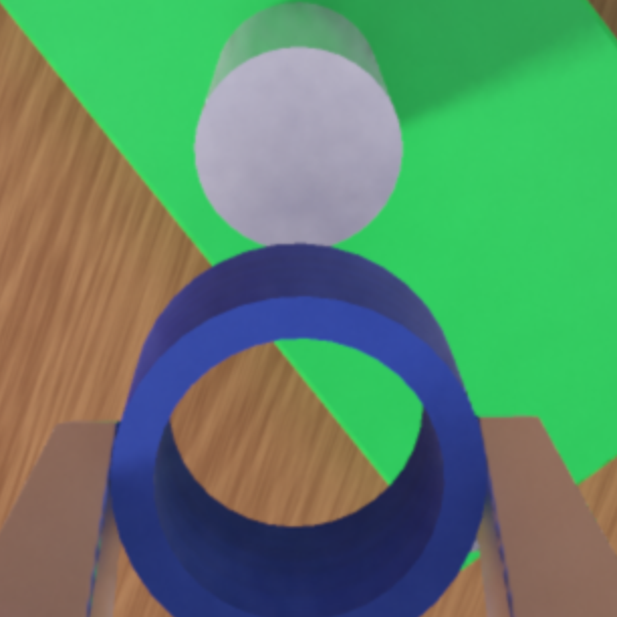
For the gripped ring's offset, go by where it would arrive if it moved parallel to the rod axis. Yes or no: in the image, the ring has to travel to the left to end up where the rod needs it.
No
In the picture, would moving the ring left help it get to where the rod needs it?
No
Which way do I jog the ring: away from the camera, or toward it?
toward
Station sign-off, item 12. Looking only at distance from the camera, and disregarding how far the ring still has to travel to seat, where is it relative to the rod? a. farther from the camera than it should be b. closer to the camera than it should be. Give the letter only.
a
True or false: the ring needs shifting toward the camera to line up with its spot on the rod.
True
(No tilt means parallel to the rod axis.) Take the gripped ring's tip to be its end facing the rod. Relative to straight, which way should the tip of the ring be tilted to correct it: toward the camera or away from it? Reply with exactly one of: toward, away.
toward
